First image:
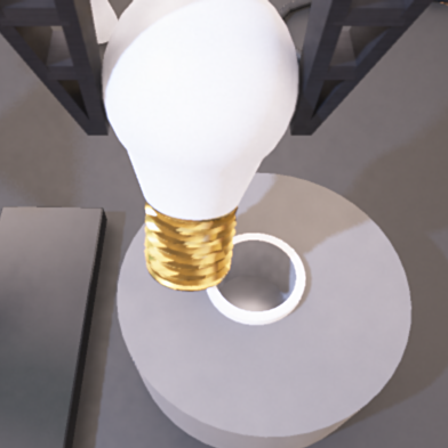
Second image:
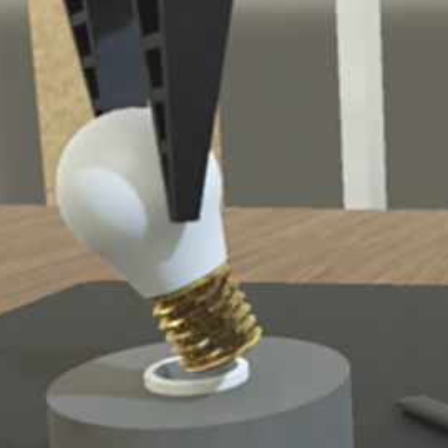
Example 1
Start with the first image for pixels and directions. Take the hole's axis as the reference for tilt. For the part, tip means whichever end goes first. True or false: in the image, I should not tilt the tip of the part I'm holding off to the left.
True

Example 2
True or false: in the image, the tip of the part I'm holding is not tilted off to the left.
False

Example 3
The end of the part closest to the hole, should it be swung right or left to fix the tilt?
It should be swung right.

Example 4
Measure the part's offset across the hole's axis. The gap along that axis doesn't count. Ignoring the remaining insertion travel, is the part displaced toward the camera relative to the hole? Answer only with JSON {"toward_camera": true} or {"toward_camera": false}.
{"toward_camera": true}

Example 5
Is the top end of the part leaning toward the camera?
No

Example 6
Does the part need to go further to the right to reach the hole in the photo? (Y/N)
Y

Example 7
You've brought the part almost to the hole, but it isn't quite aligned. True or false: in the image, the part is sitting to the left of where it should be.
True

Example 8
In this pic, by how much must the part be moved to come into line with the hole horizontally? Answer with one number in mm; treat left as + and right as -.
-21.2 mm
